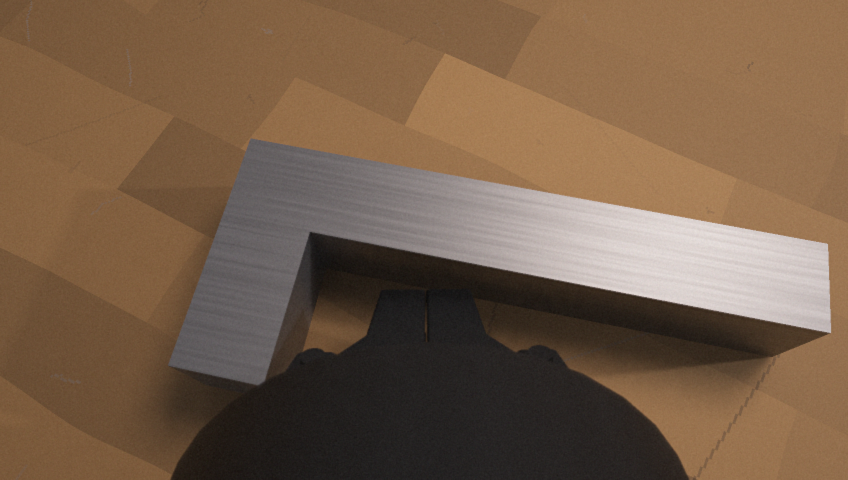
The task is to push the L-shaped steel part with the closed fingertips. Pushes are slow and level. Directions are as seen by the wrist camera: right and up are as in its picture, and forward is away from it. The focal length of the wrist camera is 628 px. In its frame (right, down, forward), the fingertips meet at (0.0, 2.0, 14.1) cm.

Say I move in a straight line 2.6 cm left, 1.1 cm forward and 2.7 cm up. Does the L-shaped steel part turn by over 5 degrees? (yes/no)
yes

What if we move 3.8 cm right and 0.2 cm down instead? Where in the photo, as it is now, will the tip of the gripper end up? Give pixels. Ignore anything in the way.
(593, 338)

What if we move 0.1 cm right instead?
(430, 330)
